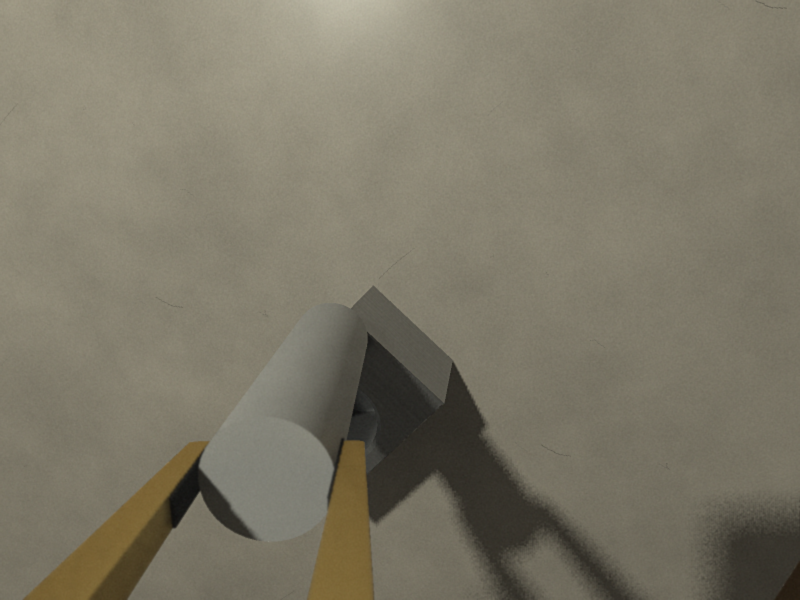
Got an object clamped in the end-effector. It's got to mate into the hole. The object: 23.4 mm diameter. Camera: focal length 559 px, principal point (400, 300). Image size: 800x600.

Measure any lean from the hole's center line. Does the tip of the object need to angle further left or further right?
Further right
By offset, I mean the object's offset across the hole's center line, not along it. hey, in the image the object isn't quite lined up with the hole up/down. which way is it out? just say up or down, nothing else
up
